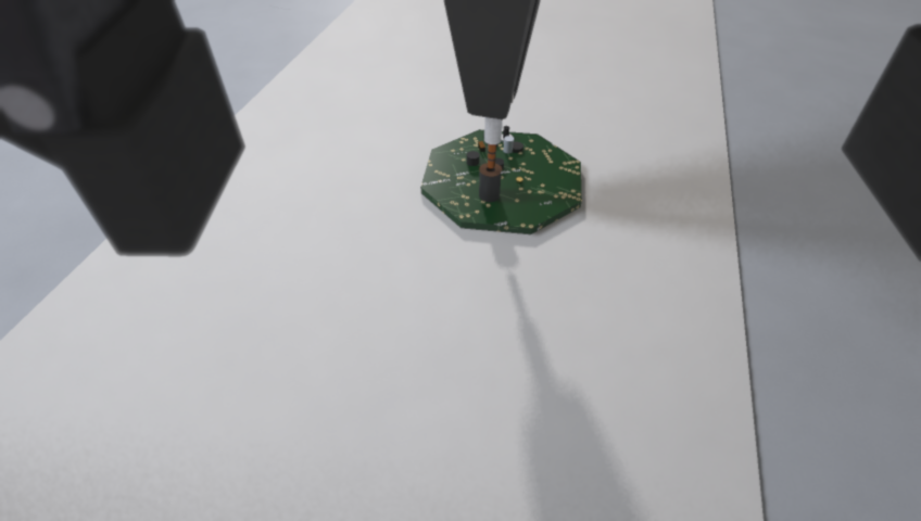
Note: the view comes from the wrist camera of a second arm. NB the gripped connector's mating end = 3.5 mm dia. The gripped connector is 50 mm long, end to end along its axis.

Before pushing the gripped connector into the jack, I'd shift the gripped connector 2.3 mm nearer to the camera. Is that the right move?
Not yet. That move goes the wrong way. Shift the gripped connector 2.3 mm further from the camera. Then slide it straight in.
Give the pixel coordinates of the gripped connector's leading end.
[491, 166]
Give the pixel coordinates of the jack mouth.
[490, 169]
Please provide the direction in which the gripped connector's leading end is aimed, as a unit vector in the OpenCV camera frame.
[-0.01, 0.71, 0.70]
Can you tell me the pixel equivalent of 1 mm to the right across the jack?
2.2
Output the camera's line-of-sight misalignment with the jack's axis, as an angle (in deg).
54.0
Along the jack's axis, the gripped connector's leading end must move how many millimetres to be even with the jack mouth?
3.1 mm
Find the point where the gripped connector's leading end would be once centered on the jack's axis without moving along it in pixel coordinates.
[491, 163]
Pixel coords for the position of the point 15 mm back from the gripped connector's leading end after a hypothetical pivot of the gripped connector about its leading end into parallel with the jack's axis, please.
[492, 137]
